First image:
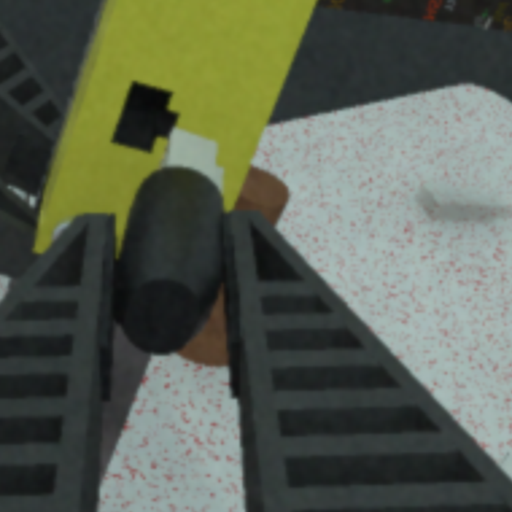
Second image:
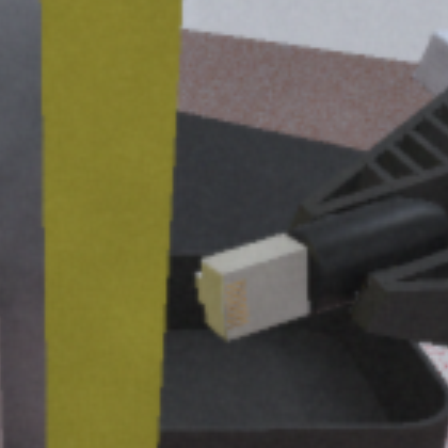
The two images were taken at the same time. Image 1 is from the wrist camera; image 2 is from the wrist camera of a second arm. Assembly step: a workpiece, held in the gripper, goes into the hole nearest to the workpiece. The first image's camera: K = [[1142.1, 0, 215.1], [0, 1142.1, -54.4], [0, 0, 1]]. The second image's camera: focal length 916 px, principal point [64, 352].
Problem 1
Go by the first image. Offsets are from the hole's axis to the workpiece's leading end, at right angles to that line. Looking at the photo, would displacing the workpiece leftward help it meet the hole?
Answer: Yes
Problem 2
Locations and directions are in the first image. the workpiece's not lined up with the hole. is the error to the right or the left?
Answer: to the right
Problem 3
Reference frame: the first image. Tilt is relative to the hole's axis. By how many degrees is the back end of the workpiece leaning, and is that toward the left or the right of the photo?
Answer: 3°, toward the left.
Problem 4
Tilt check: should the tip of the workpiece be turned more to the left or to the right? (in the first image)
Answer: left
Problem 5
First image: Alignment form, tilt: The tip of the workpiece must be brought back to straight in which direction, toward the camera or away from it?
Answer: The tip must be brought back 10° toward the camera.
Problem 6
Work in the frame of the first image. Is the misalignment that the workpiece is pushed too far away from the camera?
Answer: No
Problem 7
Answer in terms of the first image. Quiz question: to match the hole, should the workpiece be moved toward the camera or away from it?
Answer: Away from it
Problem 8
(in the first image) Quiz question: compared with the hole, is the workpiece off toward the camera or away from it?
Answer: Toward it
